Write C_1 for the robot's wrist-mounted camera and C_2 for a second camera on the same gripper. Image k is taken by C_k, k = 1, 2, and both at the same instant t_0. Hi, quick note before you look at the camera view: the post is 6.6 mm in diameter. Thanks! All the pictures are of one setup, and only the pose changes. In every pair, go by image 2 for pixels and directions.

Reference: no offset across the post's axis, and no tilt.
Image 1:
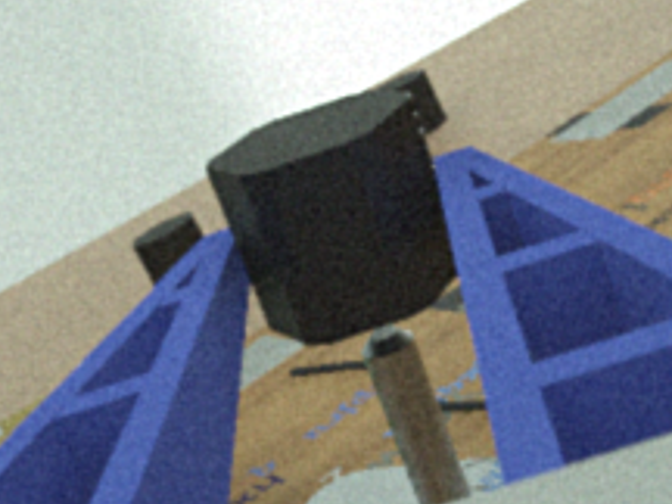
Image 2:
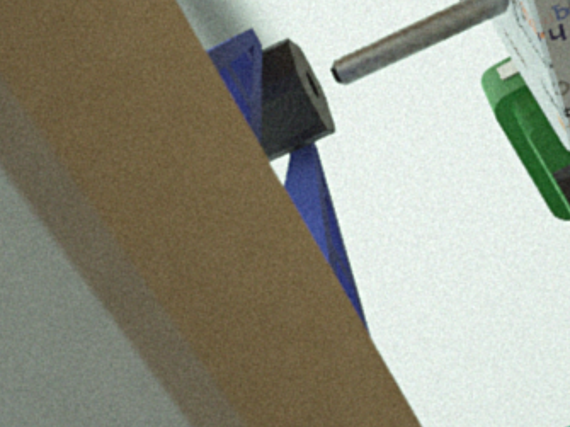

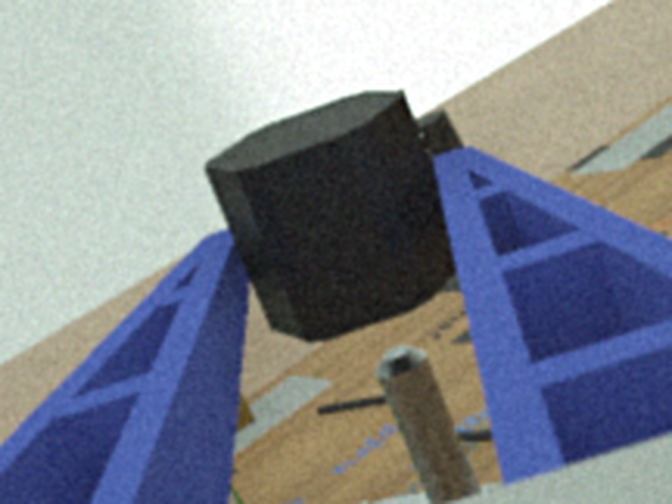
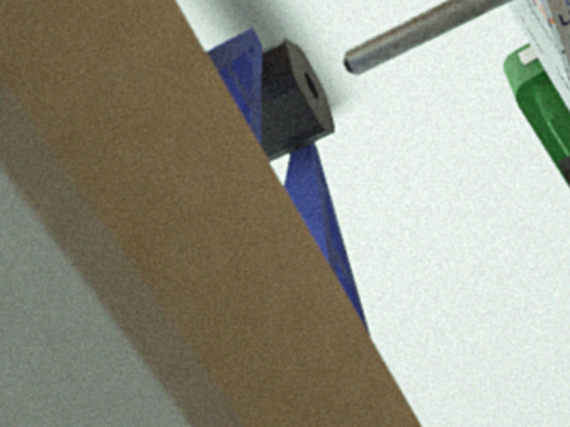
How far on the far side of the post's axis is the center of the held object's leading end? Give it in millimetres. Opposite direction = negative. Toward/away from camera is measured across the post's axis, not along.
-1.6
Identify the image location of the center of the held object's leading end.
(311, 85)

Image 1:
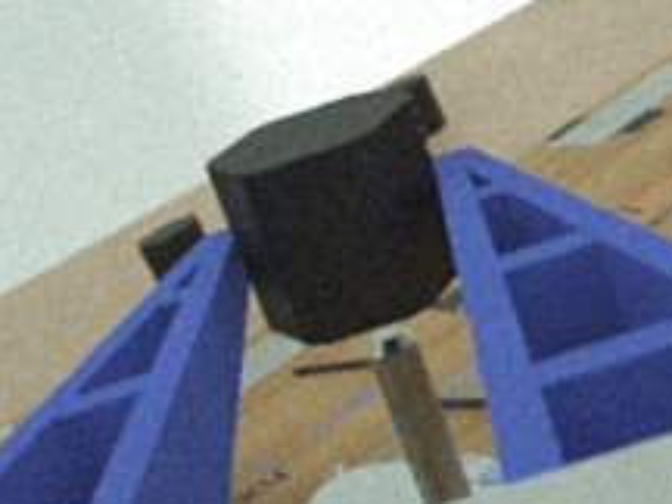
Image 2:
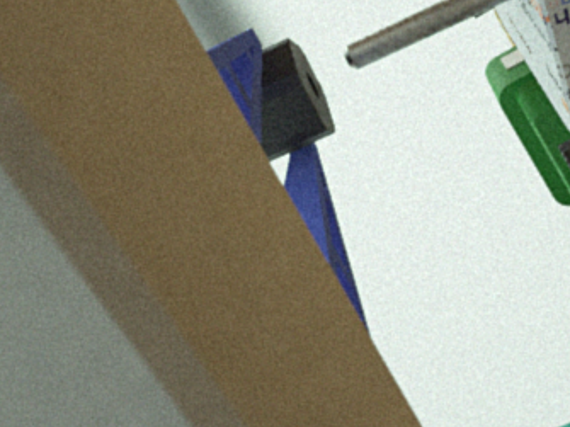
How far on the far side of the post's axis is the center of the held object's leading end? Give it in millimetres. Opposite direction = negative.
-7.5
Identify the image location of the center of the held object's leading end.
(313, 85)

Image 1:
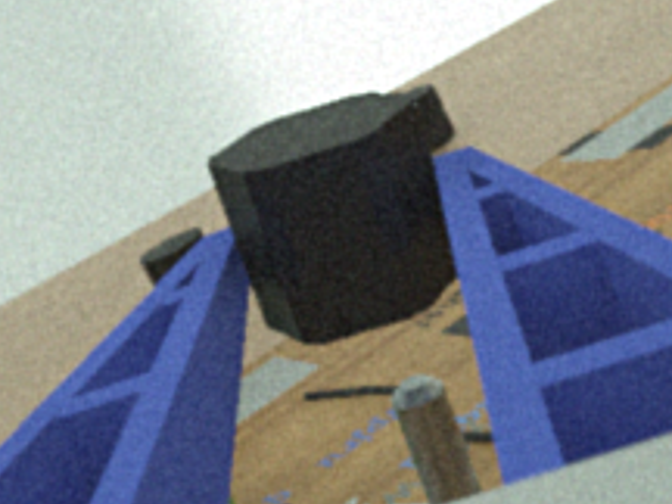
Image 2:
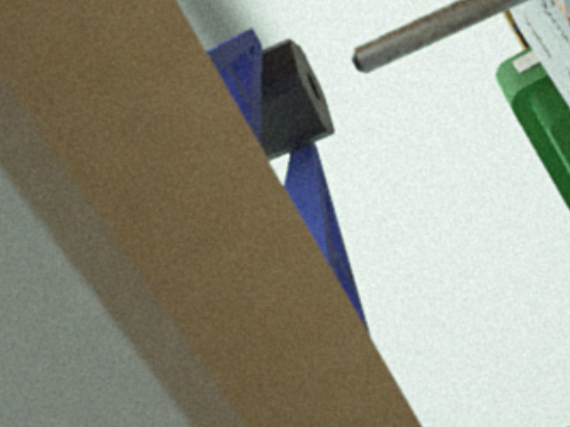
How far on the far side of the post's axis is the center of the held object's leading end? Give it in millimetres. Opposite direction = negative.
3.9
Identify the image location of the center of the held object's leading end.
(313, 86)

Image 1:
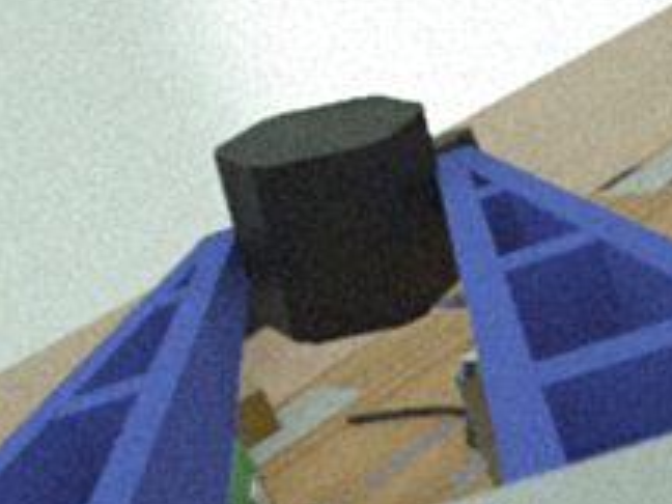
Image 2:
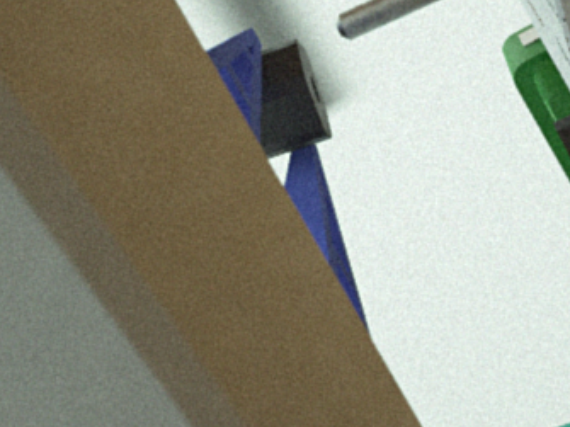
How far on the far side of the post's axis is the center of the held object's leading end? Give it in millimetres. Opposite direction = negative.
3.8
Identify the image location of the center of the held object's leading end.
(315, 89)
